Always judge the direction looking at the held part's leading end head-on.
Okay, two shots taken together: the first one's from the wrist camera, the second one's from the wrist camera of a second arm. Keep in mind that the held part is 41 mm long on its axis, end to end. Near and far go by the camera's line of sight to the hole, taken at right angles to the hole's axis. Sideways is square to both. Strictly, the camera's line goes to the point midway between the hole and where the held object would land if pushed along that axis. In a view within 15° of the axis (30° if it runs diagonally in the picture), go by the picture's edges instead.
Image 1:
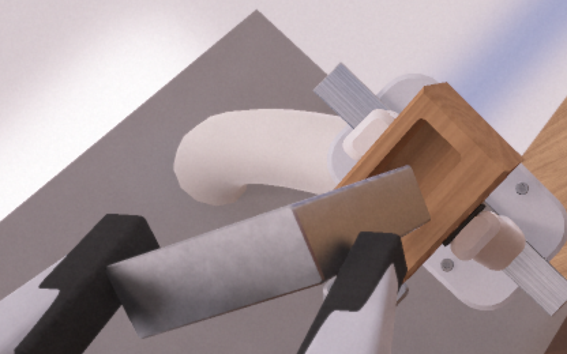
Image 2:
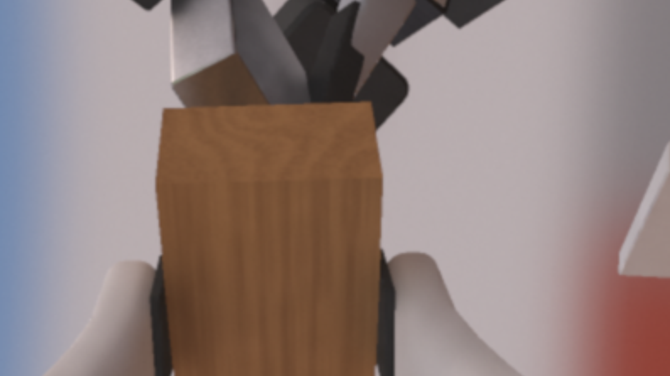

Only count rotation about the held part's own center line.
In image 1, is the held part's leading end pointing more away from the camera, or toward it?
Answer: away
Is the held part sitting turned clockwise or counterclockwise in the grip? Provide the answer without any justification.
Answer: clockwise
